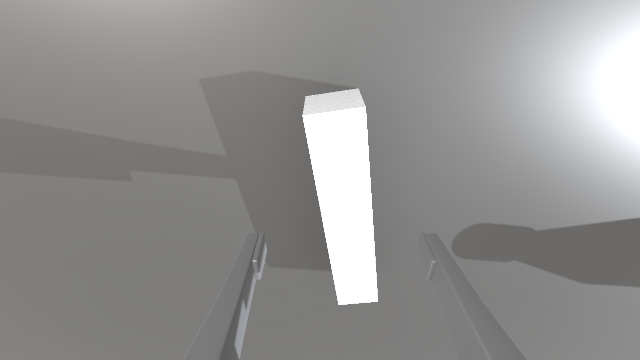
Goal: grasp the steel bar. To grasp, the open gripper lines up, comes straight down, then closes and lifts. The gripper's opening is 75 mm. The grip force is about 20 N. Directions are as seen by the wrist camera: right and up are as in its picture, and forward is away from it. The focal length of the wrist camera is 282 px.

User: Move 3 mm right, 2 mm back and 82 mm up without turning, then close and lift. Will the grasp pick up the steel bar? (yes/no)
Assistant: no
